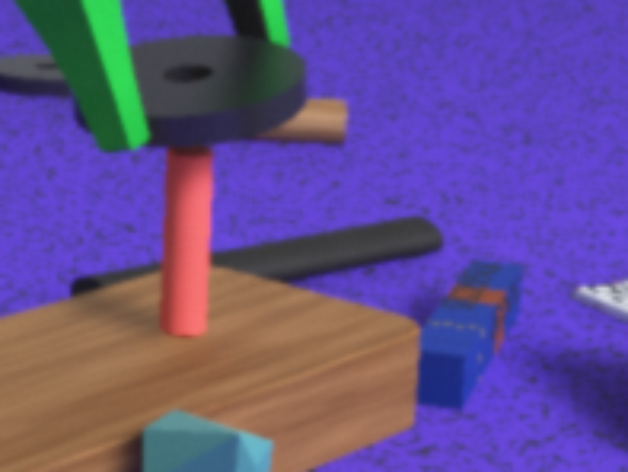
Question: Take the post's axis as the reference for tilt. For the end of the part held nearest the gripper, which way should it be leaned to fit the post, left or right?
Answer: right
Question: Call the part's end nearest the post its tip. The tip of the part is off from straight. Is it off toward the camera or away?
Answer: away
